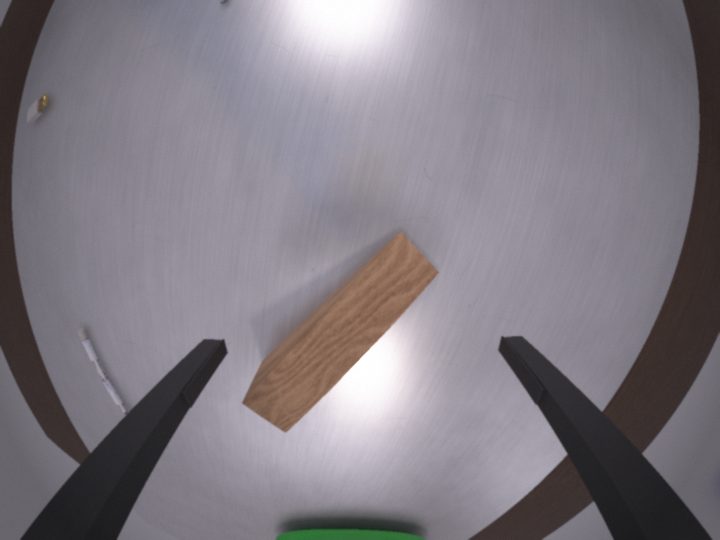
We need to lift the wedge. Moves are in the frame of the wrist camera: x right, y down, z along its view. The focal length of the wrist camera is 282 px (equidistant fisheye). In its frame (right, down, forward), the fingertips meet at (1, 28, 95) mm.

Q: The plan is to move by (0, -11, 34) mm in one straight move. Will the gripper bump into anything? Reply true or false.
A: false
